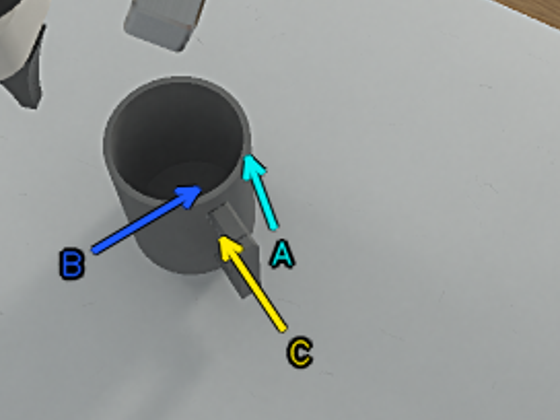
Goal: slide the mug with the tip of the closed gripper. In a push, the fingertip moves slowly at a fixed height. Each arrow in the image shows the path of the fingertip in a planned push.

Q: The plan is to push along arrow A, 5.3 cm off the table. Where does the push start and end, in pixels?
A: From (273, 226) to (248, 158)

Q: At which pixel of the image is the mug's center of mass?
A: (193, 194)

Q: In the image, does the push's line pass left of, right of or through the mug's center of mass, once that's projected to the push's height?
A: Right of it

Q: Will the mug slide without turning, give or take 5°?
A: No
